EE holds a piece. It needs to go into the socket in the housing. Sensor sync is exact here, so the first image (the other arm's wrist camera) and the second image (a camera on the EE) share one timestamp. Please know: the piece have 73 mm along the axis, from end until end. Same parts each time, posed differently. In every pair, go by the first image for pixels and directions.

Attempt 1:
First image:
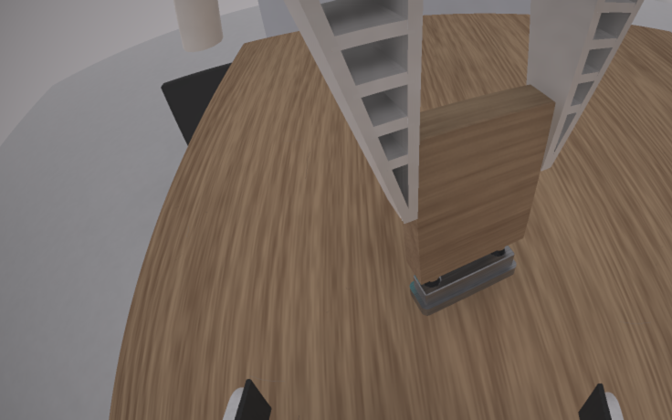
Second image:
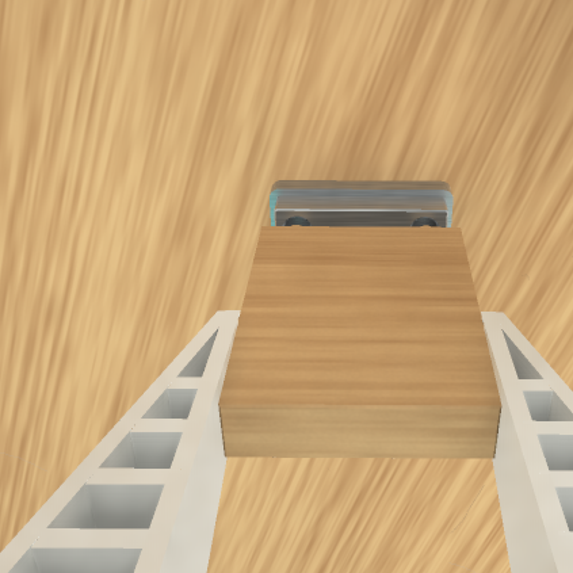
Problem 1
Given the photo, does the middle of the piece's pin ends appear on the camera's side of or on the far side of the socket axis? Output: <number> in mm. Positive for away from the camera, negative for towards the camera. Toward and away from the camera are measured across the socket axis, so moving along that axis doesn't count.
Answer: 0.0
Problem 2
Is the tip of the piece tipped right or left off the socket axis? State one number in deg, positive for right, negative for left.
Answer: 0.0
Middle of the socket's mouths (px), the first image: [465, 263]
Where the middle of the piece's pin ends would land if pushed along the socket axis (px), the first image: [465, 263]

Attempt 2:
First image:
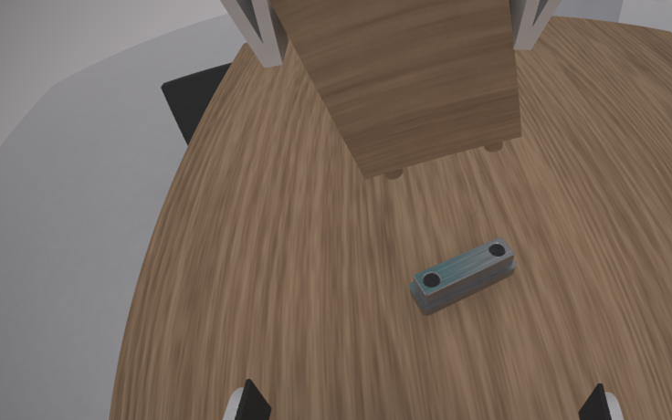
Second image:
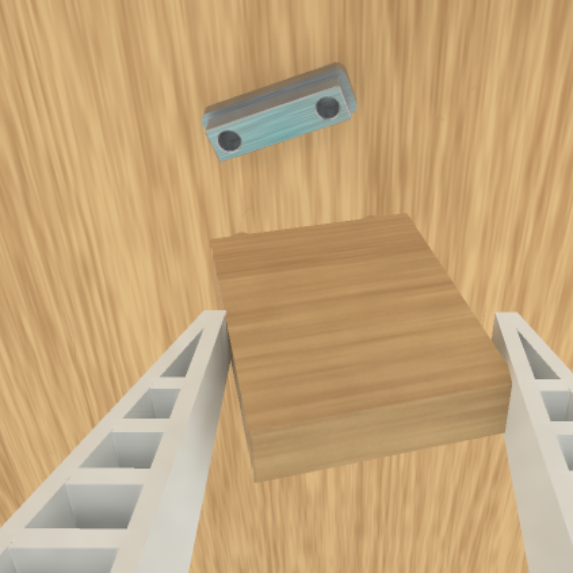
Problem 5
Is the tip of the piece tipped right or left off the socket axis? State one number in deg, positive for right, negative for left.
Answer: 11.3
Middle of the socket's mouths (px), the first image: [465, 263]
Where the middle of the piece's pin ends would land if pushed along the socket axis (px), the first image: [442, 263]

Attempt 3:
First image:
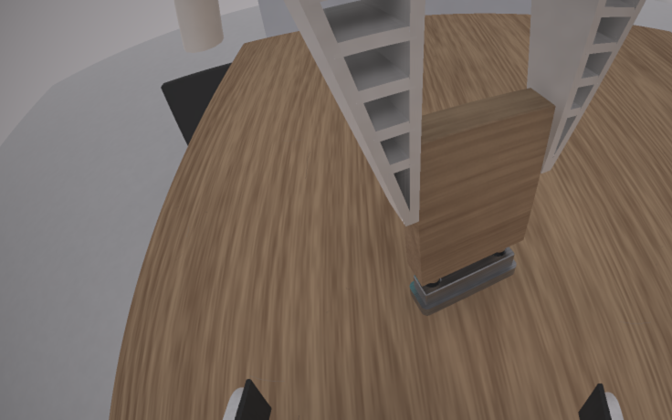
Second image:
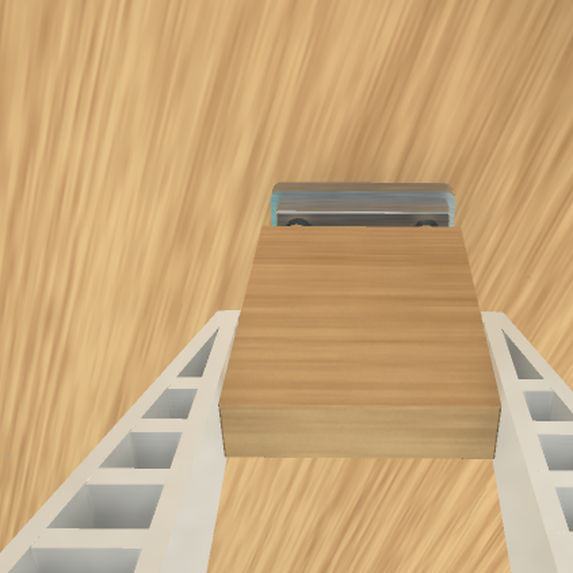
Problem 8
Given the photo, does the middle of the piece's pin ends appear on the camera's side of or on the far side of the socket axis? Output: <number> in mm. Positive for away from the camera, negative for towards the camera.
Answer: 0.2
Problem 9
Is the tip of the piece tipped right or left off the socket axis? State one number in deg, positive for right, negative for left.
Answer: 0.0
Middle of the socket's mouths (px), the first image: [465, 263]
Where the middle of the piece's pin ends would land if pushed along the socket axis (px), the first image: [466, 263]
